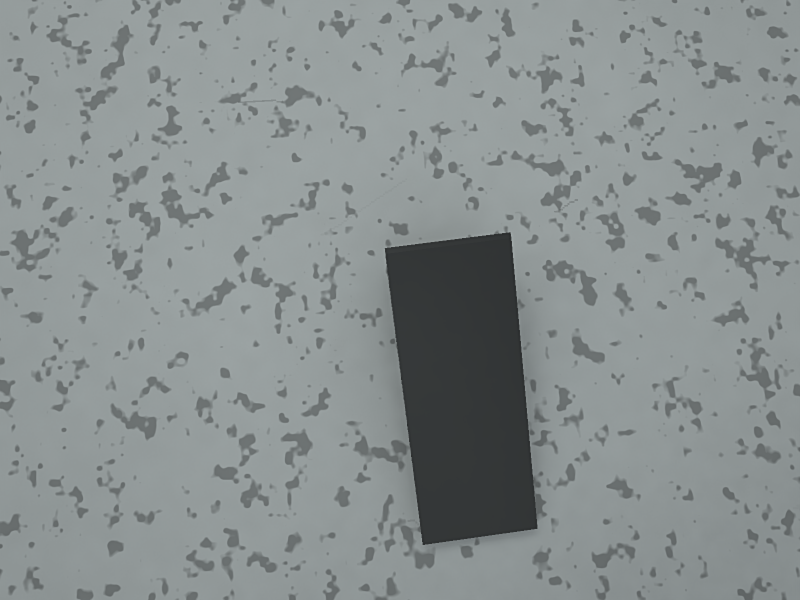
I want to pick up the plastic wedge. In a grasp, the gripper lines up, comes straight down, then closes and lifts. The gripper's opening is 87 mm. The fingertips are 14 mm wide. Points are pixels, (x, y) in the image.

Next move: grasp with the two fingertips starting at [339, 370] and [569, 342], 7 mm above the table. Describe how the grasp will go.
It's held firmly, and lifts cleanly.
